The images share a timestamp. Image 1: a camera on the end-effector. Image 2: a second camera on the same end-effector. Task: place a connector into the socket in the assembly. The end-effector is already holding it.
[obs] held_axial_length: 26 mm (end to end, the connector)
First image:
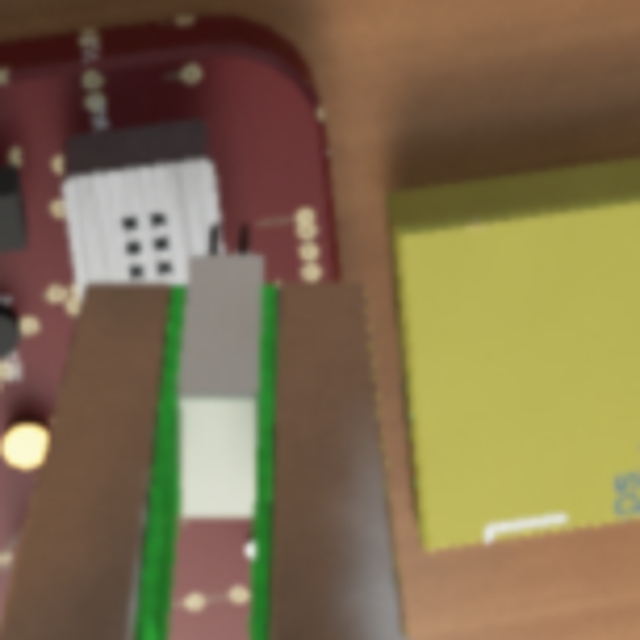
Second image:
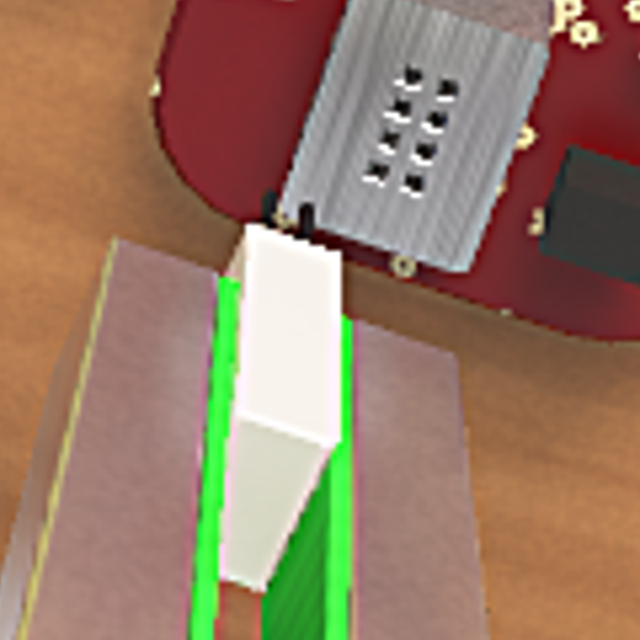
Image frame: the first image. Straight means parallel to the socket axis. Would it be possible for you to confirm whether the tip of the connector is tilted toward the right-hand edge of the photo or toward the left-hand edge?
It is tilted toward the right-hand edge.
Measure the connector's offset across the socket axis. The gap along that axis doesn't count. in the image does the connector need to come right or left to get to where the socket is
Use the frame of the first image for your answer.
left
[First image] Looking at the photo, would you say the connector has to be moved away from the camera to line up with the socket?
Yes
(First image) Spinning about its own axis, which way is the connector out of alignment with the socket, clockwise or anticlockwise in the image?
It's out clockwise.
